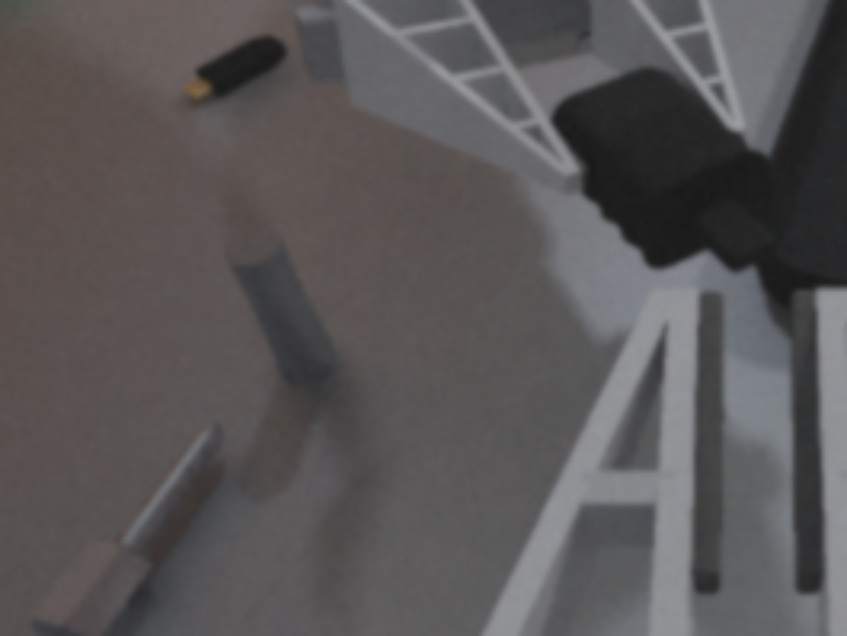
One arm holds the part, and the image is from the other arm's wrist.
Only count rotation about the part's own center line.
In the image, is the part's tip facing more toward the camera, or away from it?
toward
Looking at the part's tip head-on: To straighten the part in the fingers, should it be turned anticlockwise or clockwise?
clockwise
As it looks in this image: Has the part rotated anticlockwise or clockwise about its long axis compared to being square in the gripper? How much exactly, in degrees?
7 degrees anticlockwise
